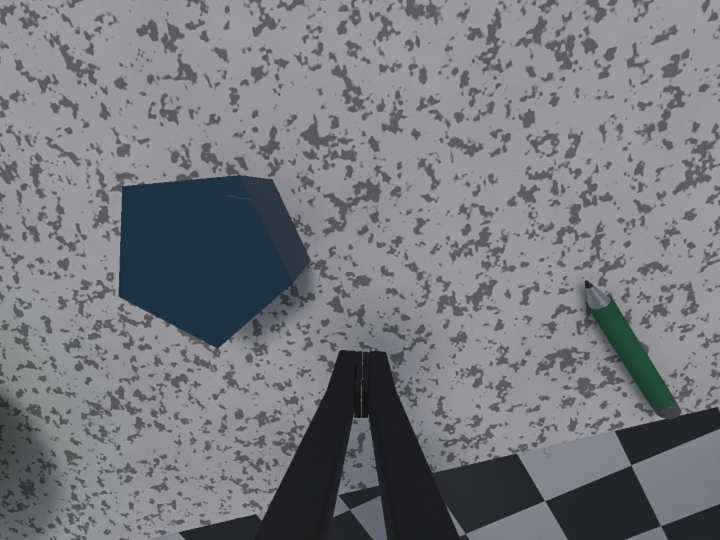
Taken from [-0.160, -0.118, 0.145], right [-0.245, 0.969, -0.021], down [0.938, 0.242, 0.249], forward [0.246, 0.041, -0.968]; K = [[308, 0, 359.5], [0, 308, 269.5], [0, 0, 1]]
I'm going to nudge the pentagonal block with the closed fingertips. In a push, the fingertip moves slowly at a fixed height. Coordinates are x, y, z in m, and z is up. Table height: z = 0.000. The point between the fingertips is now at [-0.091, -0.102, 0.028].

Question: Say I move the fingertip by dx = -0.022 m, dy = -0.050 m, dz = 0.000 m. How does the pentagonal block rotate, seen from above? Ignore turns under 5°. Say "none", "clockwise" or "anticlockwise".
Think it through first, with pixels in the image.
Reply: The push goes from [362, 362] to [255, 287].
In the image, it goes mostly left.
The center of mass is at [221, 251]. Projected to the push's height, it's at [210, 256].
The push's line passes through the center of mass.
Pushing left, through the center of mass, slides it with almost no turn.
Answer: none
